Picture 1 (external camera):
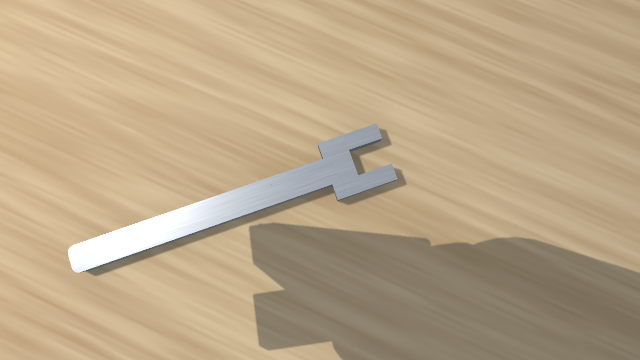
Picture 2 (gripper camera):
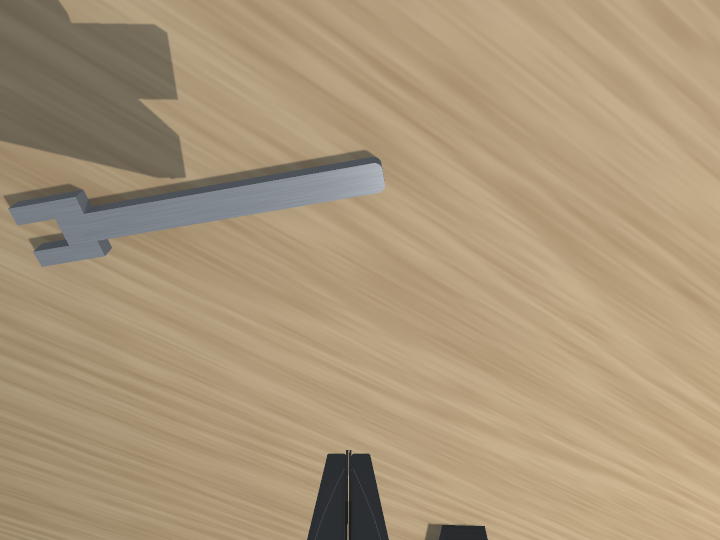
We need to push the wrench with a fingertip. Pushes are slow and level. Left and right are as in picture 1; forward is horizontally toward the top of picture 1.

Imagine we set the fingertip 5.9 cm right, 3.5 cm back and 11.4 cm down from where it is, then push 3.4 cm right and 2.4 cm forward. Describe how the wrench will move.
It slides along with almost no turn.
